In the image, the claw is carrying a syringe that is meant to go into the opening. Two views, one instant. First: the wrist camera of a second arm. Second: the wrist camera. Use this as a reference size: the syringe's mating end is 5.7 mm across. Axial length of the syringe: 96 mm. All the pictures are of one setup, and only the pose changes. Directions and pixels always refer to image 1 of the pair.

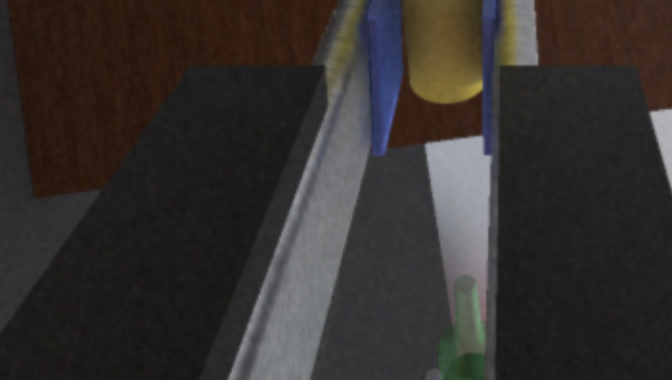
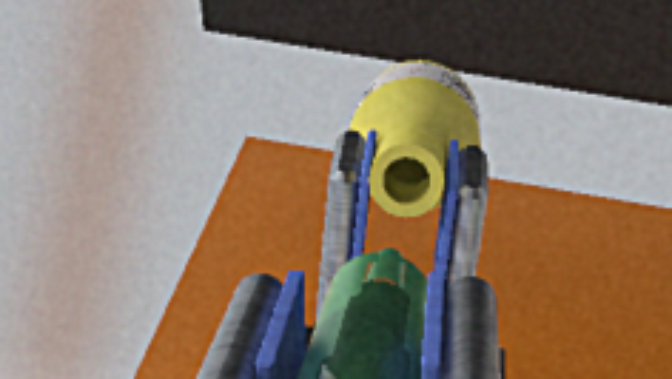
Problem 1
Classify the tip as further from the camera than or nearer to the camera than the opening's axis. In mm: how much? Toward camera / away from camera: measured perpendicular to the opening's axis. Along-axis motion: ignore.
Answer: nearer, 1 mm

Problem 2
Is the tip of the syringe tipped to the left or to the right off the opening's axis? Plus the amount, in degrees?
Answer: 0°
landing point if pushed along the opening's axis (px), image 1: (449, 80)

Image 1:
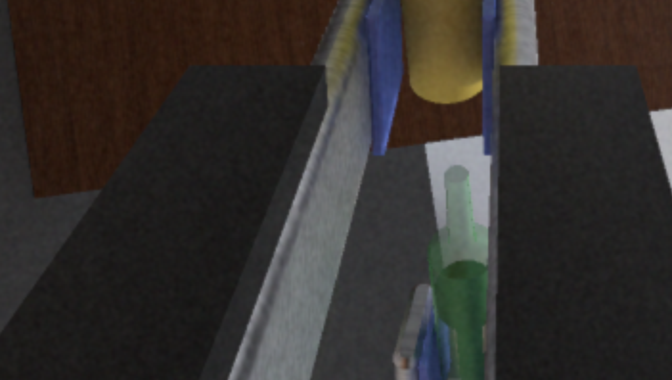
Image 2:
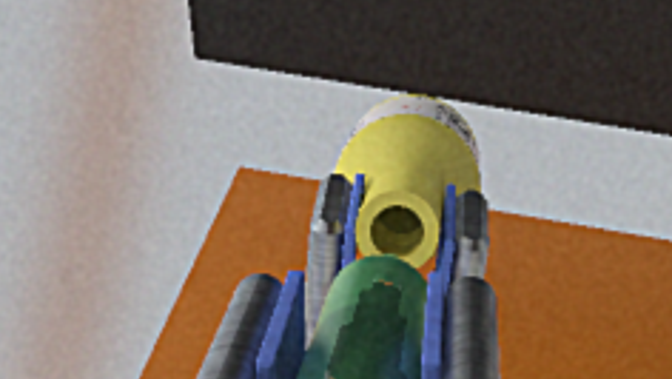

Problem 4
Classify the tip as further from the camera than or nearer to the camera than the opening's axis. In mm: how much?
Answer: 0 mm

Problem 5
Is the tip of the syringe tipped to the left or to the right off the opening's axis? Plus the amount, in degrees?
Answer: 0°
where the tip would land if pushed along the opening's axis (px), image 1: (448, 76)
